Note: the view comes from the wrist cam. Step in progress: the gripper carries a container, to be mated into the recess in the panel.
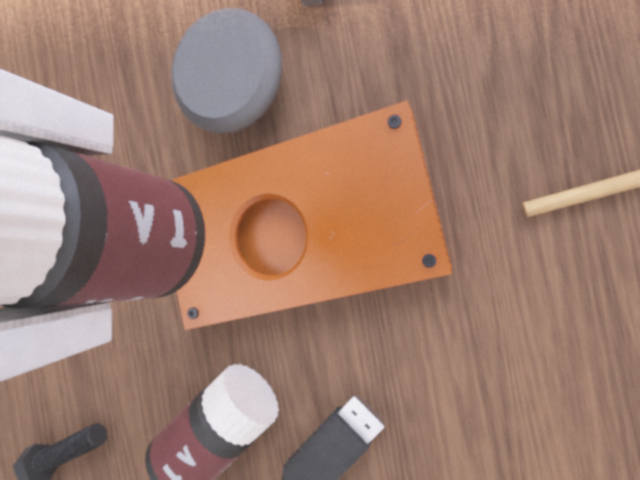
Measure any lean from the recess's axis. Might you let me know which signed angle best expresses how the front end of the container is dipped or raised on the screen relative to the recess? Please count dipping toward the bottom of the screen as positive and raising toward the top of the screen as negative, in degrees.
+5°
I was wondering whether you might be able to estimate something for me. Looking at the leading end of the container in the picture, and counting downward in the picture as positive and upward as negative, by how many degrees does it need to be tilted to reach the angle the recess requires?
-5°
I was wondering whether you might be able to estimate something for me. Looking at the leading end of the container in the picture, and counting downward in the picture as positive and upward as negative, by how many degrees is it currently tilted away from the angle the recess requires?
+5°
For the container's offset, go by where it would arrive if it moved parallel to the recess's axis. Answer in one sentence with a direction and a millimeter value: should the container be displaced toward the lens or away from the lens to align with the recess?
It should be displaced 1 mm away from the lens.
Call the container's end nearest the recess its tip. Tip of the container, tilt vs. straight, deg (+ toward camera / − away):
3°
